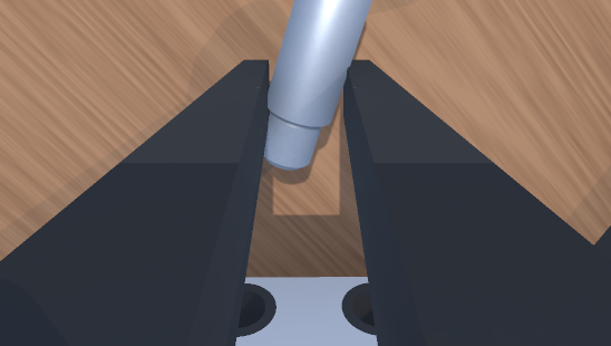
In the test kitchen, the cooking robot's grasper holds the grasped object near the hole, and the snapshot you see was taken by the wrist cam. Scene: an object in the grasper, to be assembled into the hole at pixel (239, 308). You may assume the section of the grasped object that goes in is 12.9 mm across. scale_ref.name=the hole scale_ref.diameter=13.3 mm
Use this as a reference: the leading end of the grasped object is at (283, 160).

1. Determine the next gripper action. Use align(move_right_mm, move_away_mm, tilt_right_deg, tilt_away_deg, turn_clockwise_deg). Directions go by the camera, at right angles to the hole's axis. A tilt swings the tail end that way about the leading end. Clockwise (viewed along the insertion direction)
align(-12.2, -8.2, -16, 2, 0)
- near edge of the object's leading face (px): (284, 169)
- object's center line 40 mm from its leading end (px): (330, 7)
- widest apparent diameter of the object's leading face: 36 px
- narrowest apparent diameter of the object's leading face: 16 px
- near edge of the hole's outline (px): (239, 328)
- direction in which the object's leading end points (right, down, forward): [-0.28, 0.90, 0.32]
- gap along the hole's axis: 37.3 mm
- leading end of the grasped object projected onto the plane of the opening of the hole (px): (285, 283)
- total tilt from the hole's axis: 16°
